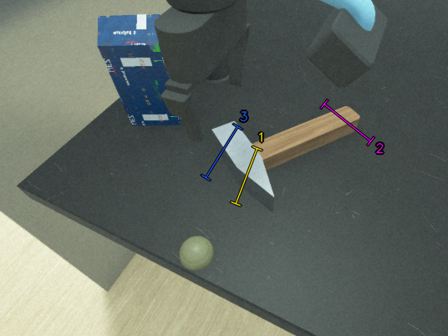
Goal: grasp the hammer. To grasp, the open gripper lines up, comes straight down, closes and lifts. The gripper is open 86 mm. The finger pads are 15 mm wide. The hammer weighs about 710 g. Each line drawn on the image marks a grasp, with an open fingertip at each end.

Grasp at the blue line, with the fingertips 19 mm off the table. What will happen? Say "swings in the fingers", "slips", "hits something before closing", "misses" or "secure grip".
swings in the fingers
